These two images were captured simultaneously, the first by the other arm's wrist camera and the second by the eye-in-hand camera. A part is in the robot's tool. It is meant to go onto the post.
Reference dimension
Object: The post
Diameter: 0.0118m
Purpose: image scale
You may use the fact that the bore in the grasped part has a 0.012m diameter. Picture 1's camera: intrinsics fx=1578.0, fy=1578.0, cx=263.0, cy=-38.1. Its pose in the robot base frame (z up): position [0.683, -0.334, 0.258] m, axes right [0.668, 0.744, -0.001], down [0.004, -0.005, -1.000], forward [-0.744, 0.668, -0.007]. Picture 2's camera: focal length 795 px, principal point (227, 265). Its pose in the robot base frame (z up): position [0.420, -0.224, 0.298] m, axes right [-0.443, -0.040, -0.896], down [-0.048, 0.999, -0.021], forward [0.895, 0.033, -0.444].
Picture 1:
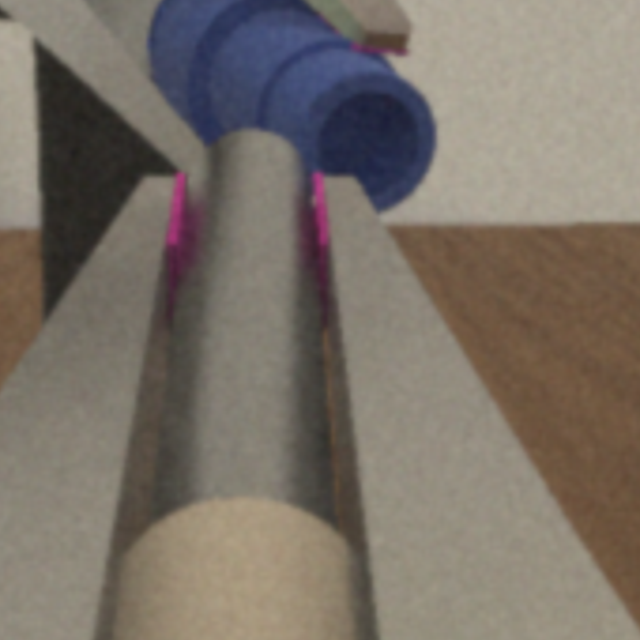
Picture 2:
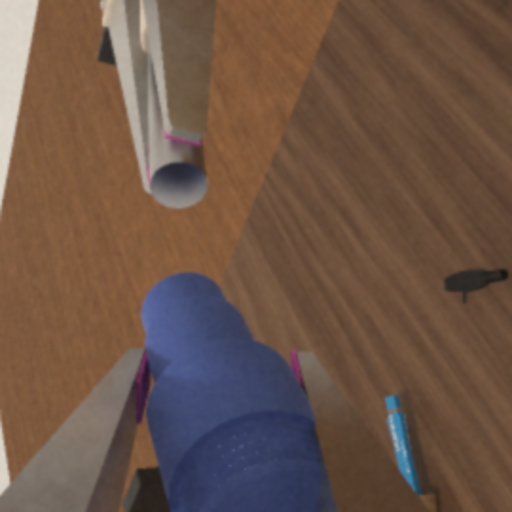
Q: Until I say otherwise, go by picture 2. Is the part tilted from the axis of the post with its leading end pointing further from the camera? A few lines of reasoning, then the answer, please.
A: If it were straight, the part would be seen about 46° from end-on
It's seen about 32° from end-on
Its rear end leans 46 - 32 = 14° nearer to the camera, so its leading end points further from the camera
=> yes
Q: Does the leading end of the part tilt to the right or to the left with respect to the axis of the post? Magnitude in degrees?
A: left, 10°
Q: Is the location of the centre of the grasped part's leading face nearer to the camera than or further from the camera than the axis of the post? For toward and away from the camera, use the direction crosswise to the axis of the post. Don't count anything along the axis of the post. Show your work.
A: Picture 2: leading end at (183, 309), post at (178, 185)
Picture 1: leading end at (368, 144), post at (250, 188)
Let g be the gap along the axis, d the offset away from picture 2's camera, and s the offset to the right in picture 2
s ≈ -0.6 mm
In picture 2 it looks 24.0 mm out along the axis: 0.6 g + 0.8 d = 24.0
In picture 1 it looks 12.9 mm across the axis (right is positive): 0.95 d - 0.31 s = 12.9
Solving: g = 22.2 mm, d = 13.4 mm
=> further
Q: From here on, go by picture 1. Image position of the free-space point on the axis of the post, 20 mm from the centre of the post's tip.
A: (251, 117)
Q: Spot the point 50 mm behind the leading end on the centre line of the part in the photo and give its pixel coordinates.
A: (238, 51)
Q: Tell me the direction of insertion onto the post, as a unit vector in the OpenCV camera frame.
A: [0.00, 0.24, -0.97]
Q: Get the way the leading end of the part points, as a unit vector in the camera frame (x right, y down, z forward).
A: [0.30, 0.15, -0.94]
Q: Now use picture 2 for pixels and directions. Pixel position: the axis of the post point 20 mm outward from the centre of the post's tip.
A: (182, 250)
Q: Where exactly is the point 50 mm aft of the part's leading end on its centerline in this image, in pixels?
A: (255, 484)
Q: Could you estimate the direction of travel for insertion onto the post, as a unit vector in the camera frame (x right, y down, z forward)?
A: [-0.08, -0.68, 0.73]
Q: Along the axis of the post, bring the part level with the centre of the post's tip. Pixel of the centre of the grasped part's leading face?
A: (178, 235)
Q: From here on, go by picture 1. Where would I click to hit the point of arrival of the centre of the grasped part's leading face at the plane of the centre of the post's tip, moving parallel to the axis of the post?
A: (383, 225)
